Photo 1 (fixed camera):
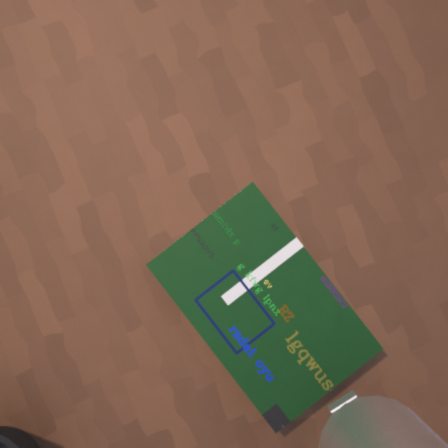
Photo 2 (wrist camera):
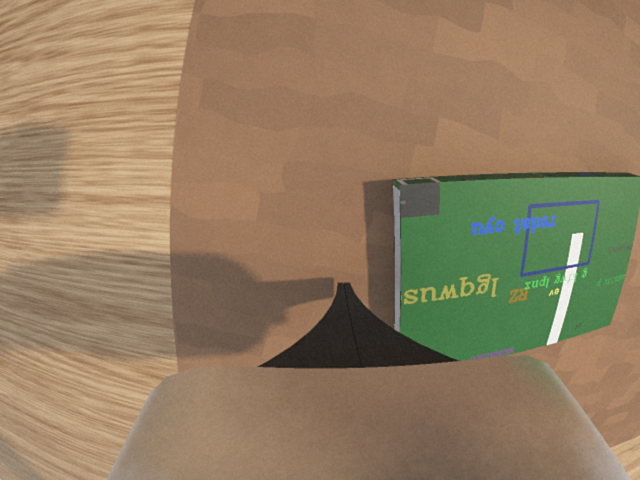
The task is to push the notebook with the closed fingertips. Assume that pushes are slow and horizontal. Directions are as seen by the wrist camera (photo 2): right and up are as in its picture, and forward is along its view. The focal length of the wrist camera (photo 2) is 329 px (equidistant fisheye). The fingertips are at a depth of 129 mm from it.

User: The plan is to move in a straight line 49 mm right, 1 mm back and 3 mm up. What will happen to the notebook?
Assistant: It slides along with almost no turn.
